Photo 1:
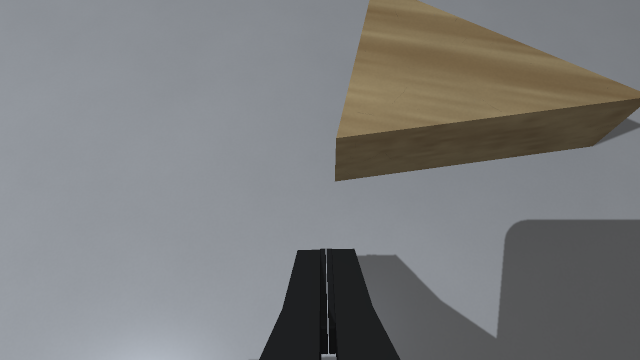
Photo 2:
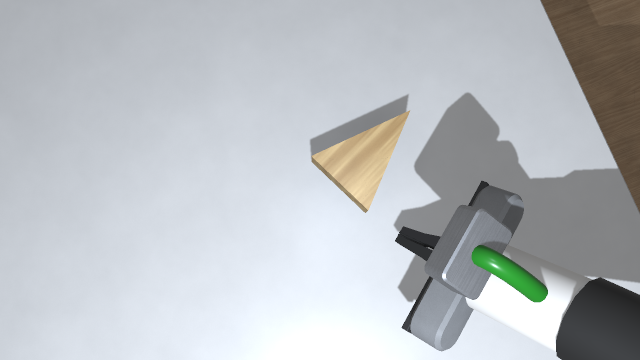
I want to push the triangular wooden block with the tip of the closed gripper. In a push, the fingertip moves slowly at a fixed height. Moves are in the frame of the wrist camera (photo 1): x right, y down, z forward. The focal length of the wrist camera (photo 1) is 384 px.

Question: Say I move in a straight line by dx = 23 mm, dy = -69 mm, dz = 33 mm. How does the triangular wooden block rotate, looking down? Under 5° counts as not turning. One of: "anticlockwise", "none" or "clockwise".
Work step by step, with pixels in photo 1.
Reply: The push goes from (326, 259) to (391, 42).
In photo 1, it goes mostly up.
The center of mass is at (438, 94). Projected to the push's height, it's at (445, 76).
The push's line passes left of the center of mass.
Pushing up, left of the center of mass, turns it clockwise.
Answer: clockwise
